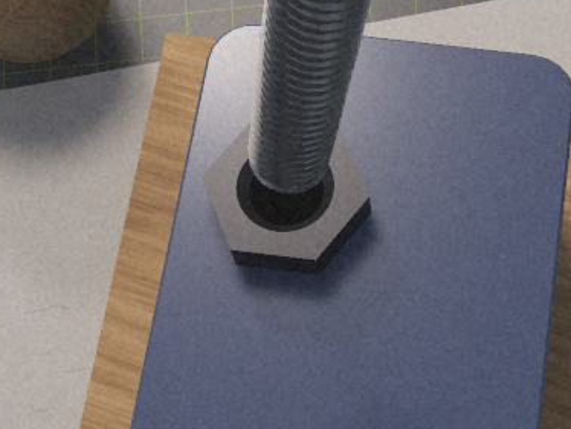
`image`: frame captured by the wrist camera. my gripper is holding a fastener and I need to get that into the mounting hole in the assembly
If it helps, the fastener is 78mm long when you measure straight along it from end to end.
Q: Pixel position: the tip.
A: (288, 157)
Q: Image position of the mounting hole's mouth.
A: (285, 186)
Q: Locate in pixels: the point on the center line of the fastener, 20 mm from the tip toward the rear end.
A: (299, 95)
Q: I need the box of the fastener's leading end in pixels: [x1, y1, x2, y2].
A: [248, 120, 328, 194]
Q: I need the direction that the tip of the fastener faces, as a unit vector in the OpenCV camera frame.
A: [-0.17, 0.31, 0.94]
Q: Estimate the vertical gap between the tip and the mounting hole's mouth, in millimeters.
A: 42.5
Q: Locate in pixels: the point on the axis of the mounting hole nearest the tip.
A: (253, 70)
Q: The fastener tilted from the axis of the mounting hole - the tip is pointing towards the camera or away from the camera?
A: Away
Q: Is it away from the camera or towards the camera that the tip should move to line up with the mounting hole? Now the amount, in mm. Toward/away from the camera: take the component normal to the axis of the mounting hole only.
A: 15.0 mm away
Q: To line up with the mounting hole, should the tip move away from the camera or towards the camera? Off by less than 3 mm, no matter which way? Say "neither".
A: Away
